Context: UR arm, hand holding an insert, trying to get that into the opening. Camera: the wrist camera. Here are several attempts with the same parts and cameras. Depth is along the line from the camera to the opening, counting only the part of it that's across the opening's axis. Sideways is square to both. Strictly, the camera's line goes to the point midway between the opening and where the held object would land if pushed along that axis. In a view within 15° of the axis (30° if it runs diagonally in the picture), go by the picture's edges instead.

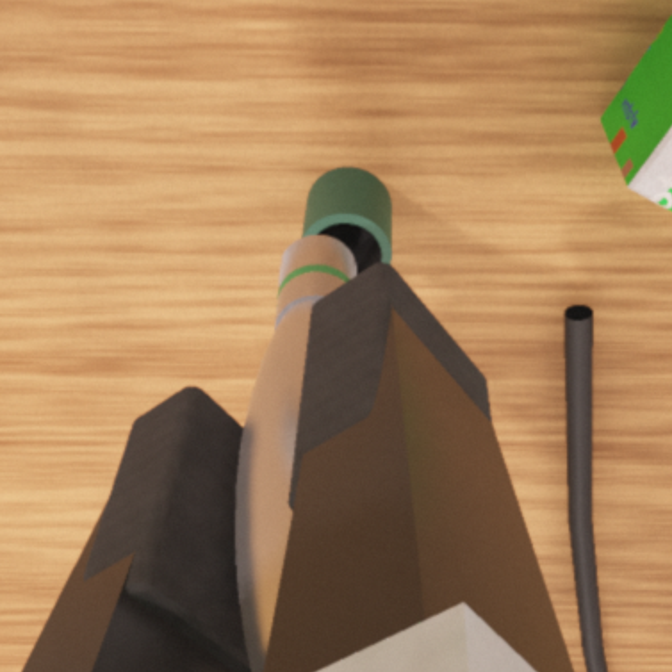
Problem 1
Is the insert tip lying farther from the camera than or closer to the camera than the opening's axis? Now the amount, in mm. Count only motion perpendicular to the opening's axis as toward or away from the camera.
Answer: Closer, 4 mm
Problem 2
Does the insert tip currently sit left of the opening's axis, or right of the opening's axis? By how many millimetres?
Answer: Left, 4 mm
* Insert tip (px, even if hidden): (318, 267)
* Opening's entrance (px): (345, 255)
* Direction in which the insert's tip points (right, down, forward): [-0.07, -0.62, 0.78]

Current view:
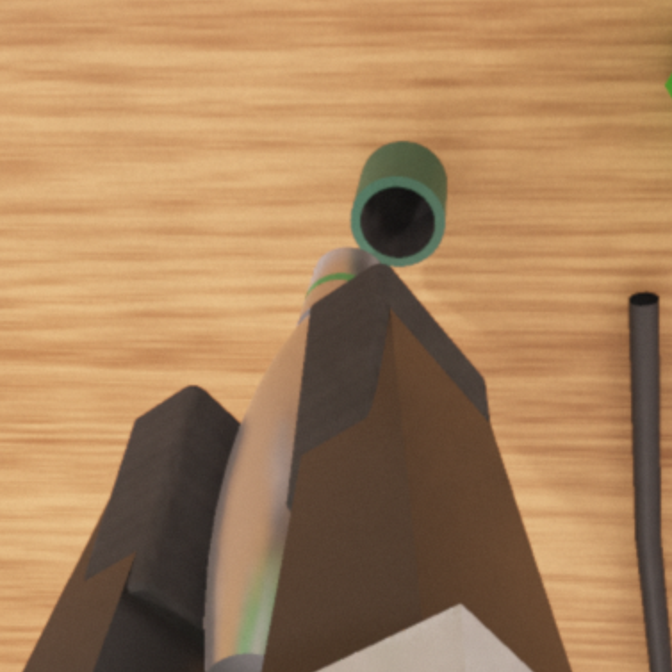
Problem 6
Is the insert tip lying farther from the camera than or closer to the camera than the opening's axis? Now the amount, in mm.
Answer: Farther, 5 mm
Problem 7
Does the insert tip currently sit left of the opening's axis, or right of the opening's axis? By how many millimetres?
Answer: Left, 5 mm
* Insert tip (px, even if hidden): (350, 280)
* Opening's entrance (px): (397, 223)
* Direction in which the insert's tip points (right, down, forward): [0.05, -0.57, 0.82]

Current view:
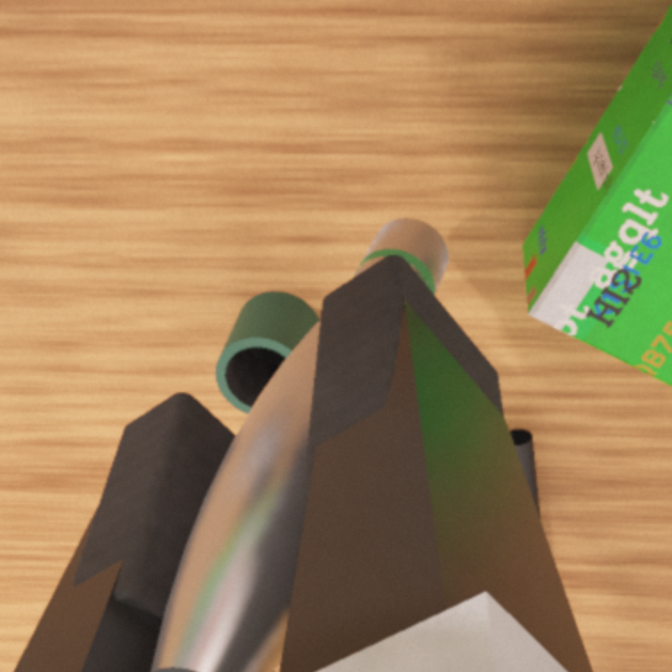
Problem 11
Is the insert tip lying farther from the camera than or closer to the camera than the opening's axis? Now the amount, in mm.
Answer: Closer, 26 mm
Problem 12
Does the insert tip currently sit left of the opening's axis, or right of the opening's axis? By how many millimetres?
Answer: Right, 15 mm
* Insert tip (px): (411, 251)
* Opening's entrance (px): (261, 378)
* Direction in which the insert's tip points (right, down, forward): [0.24, -0.63, 0.74]

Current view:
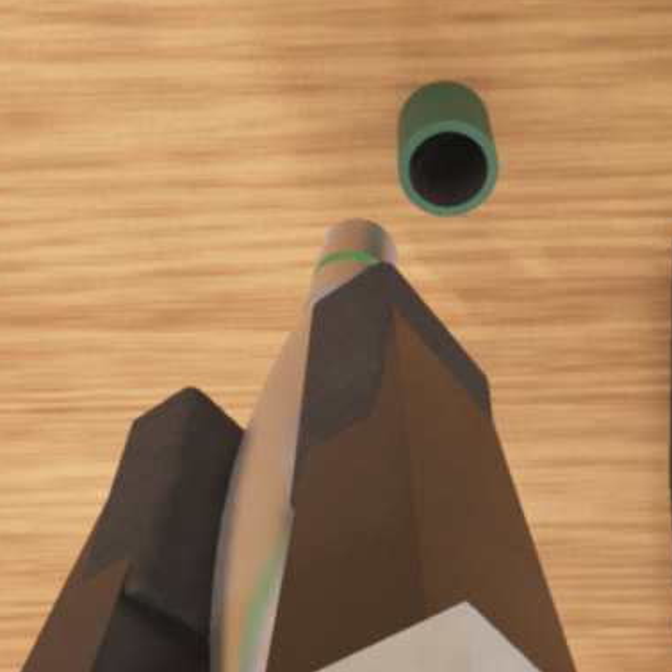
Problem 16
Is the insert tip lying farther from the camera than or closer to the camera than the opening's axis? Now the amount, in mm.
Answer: Farther, 8 mm
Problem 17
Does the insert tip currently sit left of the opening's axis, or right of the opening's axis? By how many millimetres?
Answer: Left, 12 mm
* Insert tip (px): (359, 251)
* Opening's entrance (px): (448, 170)
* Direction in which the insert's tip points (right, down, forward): [0.07, -0.66, 0.75]

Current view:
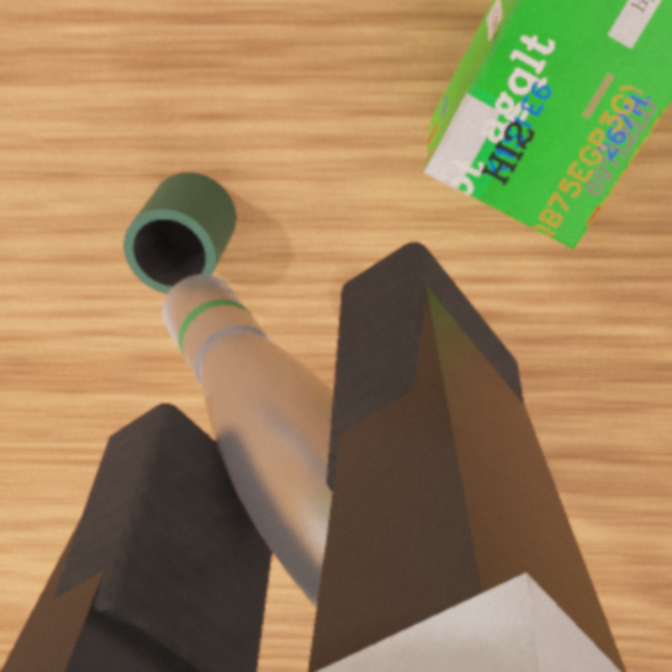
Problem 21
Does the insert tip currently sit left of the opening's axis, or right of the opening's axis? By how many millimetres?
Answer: Right, 7 mm
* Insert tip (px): (199, 308)
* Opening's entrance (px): (169, 253)
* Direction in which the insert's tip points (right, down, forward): [-0.44, -0.51, 0.74]

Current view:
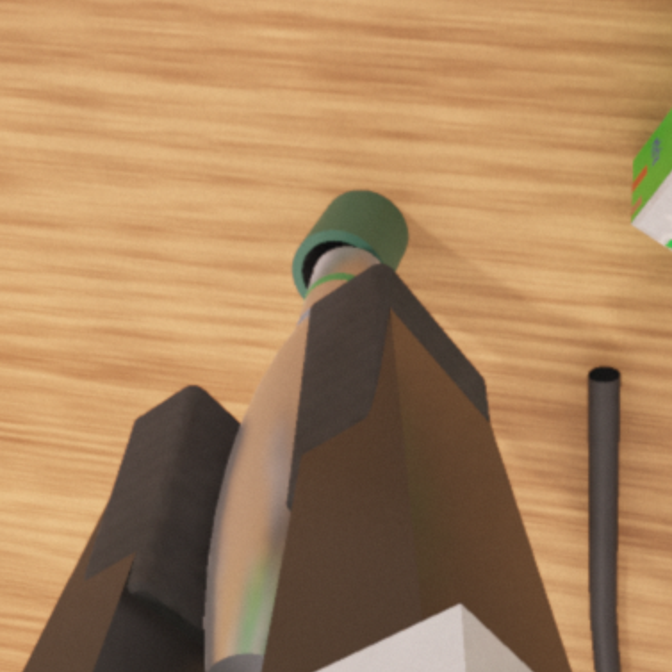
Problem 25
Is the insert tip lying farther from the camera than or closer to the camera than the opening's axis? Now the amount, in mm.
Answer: Closer, 2 mm
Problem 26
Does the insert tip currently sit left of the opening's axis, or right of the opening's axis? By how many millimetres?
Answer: Right, 2 mm
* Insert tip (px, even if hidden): (350, 280)
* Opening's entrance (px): (338, 276)
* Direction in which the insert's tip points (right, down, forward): [0.05, -0.57, 0.82]

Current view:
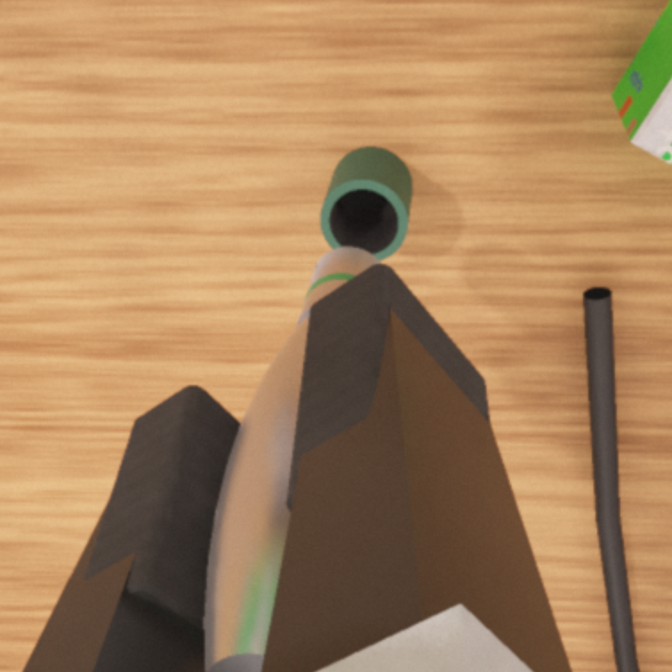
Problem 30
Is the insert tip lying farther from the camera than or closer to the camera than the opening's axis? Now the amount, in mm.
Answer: 0 mm
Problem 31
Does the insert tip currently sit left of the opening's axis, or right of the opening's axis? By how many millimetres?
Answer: 0 mm
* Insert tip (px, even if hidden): (350, 280)
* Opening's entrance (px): (363, 222)
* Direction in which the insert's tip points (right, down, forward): [0.05, -0.57, 0.82]

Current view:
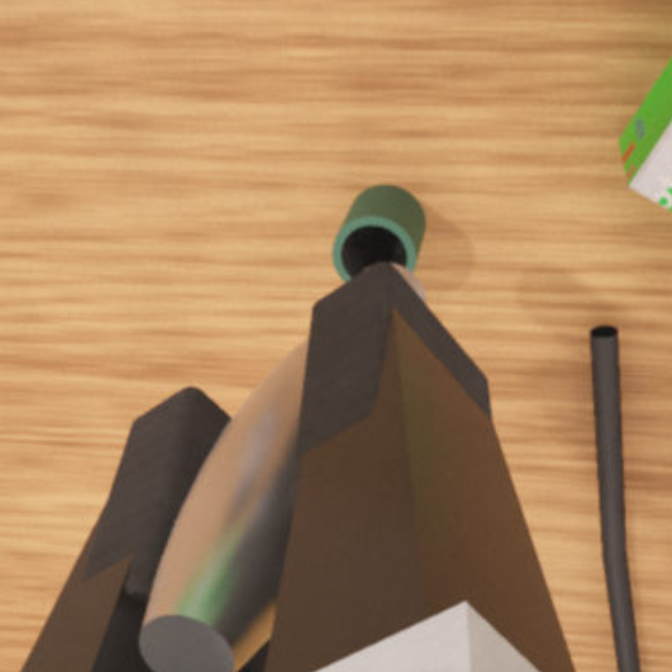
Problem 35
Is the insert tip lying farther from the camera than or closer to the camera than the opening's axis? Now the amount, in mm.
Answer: Closer, 6 mm
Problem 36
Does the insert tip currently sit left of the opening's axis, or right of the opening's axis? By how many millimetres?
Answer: Right, 4 mm
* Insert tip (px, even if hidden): (389, 297)
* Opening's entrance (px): (373, 257)
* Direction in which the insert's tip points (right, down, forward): [0.19, -0.50, 0.85]
